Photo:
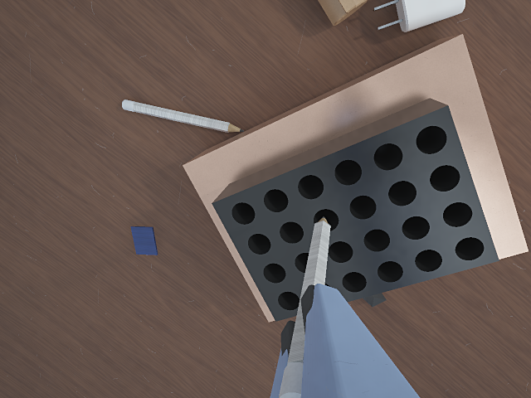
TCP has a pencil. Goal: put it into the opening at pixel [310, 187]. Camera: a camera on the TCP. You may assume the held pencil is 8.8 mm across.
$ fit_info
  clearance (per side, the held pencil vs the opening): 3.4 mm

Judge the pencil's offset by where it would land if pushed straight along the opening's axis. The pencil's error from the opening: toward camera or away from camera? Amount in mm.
Away from camera, 3.0 mm.

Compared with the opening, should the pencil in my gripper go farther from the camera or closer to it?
It should go closer to the camera.

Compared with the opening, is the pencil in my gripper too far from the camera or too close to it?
It's too far from the camera.

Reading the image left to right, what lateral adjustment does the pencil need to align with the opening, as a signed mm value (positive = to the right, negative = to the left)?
-9.7 mm

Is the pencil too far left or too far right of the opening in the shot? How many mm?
Right, 9.7 mm
